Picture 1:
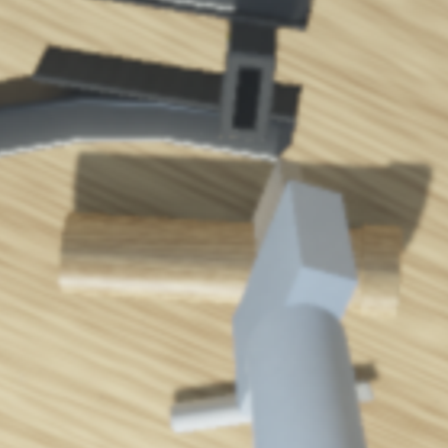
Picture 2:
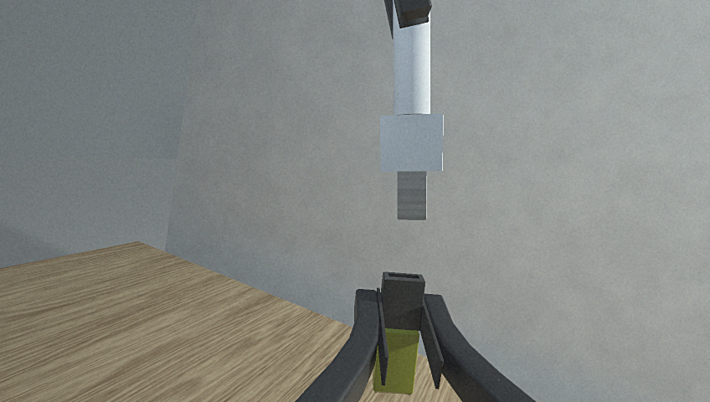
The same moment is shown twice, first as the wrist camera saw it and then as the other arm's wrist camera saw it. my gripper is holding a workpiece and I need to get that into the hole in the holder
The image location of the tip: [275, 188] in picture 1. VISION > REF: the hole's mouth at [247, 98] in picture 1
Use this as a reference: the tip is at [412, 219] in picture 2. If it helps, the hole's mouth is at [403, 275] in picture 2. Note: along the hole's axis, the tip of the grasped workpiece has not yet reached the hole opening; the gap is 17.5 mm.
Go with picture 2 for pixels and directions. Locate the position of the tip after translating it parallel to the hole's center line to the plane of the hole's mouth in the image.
[406, 272]
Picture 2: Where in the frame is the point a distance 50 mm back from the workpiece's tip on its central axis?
[411, 59]
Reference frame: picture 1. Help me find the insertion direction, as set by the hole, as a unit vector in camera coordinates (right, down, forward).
[0.09, -0.54, 0.84]
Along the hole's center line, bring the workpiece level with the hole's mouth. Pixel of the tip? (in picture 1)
[278, 111]
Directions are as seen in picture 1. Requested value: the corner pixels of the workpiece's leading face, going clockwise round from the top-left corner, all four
[278, 156], [297, 161], [273, 221], [254, 215]
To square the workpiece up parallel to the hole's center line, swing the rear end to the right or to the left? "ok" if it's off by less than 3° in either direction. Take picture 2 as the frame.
right
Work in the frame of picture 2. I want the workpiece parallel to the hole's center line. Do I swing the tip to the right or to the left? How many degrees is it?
left, 6°
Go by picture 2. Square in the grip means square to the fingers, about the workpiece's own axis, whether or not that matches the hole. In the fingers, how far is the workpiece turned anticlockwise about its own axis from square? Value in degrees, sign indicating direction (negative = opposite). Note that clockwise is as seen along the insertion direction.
-14
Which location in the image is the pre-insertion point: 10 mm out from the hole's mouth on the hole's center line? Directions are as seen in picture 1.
[244, 141]
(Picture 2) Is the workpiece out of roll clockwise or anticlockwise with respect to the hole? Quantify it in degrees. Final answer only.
clockwise, 14°
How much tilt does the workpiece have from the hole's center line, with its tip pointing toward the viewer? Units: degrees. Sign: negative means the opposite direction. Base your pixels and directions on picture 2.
3
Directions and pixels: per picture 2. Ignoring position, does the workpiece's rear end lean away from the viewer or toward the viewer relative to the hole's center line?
away
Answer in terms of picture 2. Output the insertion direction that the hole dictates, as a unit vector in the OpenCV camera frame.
[-0.08, 0.98, 0.16]
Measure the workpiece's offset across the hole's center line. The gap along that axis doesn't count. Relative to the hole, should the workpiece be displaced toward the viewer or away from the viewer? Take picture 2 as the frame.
Toward the viewer
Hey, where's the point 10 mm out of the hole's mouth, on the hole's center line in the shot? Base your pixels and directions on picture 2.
[407, 245]
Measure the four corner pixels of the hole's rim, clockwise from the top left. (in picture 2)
[388, 273], [418, 275], [419, 278], [389, 276]
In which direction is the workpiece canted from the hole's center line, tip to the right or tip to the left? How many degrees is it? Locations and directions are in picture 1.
left, 4°
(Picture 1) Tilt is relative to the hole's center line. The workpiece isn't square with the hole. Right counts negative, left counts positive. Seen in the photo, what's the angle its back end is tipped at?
-4°
